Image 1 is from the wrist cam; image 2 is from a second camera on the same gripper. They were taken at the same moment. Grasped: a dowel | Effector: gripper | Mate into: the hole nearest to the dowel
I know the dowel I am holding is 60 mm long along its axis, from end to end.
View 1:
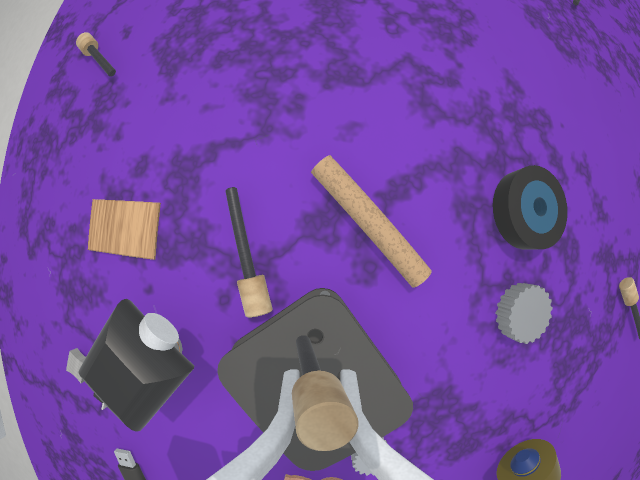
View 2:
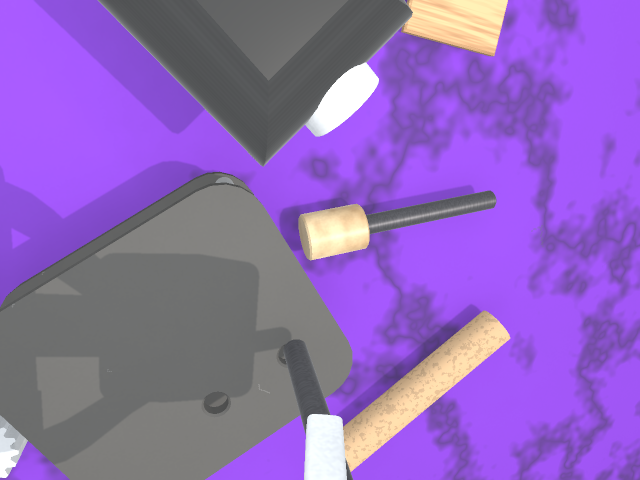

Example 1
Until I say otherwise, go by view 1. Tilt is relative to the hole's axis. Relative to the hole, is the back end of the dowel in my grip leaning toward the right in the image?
Yes
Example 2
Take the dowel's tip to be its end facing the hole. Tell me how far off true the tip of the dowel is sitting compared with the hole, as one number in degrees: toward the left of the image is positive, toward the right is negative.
8°
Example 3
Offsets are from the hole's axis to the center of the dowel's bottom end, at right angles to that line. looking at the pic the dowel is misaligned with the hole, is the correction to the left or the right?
to the right
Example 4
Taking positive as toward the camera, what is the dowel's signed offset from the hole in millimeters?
-1 mm
